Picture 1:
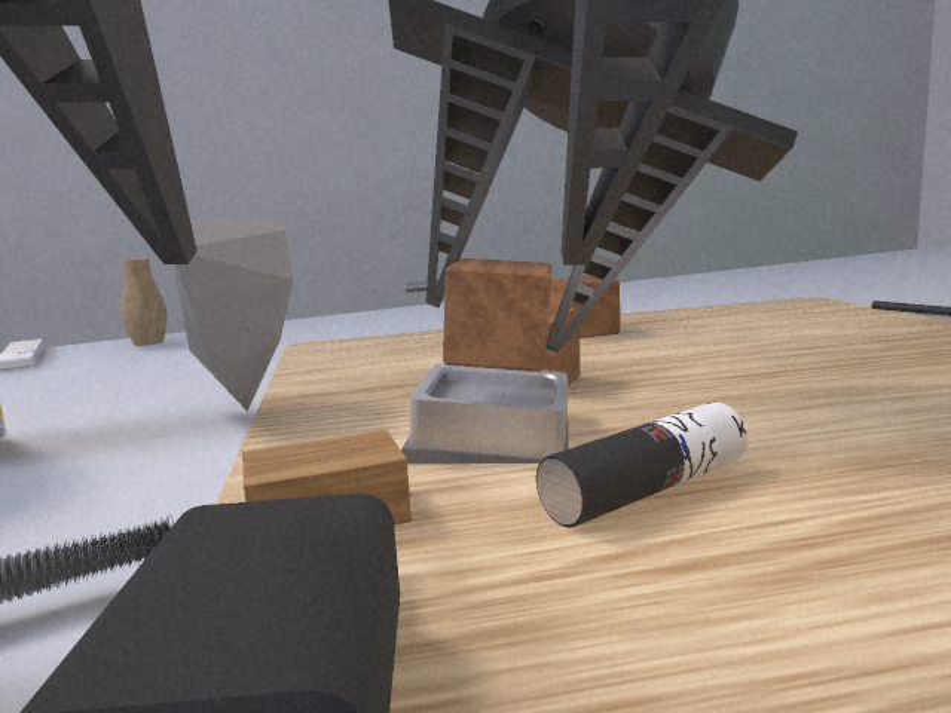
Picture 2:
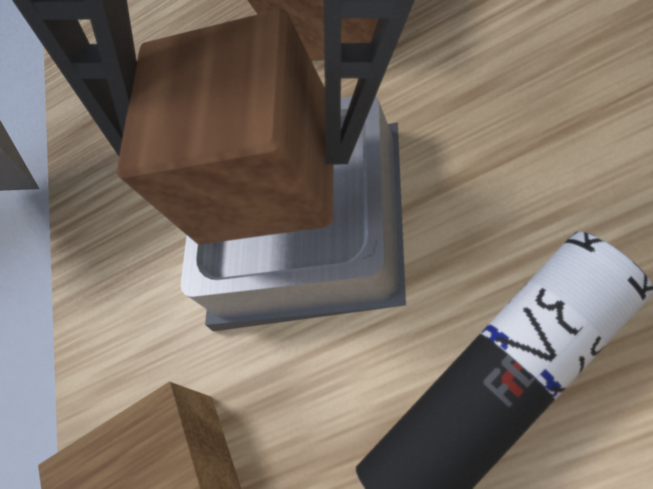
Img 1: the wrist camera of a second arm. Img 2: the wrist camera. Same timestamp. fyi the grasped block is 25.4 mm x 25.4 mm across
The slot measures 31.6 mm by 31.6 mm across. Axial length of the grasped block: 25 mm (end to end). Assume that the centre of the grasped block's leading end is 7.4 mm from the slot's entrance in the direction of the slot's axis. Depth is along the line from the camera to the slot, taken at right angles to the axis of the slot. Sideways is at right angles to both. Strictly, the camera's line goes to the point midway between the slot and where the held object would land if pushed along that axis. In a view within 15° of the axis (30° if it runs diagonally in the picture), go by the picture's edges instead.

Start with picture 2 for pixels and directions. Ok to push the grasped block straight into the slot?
Yes. It's lined up and straight, so push it straight in.

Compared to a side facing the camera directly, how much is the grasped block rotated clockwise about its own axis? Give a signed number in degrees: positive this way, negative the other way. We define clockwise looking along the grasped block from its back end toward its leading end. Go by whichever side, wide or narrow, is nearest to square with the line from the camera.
34

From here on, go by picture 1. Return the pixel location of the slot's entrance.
(494, 384)

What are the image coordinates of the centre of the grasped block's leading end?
(496, 357)

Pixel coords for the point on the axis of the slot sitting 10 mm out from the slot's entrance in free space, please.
(496, 347)

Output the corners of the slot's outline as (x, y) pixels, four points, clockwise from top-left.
(445, 366), (554, 374), (553, 406), (425, 396)

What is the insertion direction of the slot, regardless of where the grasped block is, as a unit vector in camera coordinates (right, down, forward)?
[-0.05, 0.97, 0.22]

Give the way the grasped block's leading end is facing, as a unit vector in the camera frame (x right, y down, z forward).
[-0.04, 0.97, 0.22]

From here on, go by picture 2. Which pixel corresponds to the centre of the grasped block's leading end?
(266, 174)

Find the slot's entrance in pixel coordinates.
(281, 191)

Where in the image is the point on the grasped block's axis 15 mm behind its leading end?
(229, 126)

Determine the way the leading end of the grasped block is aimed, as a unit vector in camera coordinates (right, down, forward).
[0.31, 0.42, 0.85]

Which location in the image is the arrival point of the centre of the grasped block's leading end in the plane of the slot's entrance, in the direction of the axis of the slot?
(282, 194)

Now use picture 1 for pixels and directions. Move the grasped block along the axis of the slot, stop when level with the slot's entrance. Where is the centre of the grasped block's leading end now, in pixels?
(495, 385)
